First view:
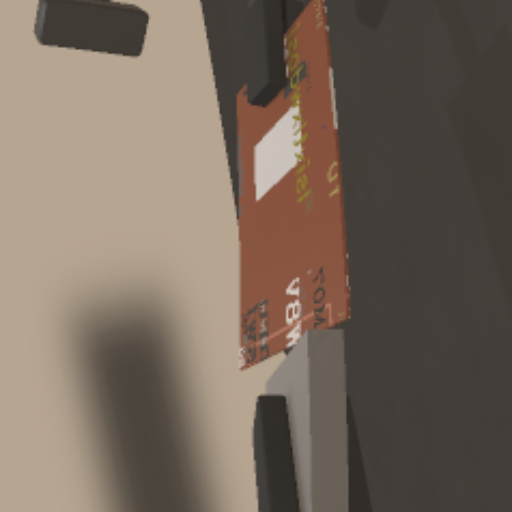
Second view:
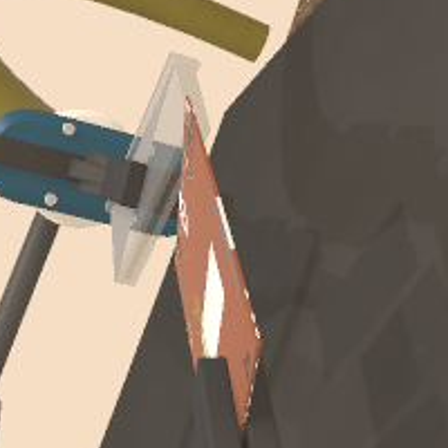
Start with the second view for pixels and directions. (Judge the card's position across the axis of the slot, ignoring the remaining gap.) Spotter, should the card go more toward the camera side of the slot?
No
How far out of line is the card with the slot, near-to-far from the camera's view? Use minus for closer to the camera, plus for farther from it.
-12.4 mm
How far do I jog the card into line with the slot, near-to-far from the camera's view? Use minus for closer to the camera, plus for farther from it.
+12.4 mm
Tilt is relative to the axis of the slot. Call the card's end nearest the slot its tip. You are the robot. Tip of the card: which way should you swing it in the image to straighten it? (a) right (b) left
a
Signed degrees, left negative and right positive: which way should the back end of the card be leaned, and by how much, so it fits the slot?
-2°
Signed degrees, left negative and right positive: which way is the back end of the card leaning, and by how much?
+2°
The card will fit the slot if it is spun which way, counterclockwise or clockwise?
clockwise
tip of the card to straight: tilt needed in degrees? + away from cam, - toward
-2°
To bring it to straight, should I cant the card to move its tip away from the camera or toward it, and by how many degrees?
Tip toward the camera, 2°
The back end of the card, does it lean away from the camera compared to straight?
No
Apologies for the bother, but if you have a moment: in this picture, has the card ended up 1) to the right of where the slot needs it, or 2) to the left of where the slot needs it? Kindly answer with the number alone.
1
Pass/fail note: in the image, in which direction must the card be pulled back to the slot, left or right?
Left
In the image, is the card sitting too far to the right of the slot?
Yes
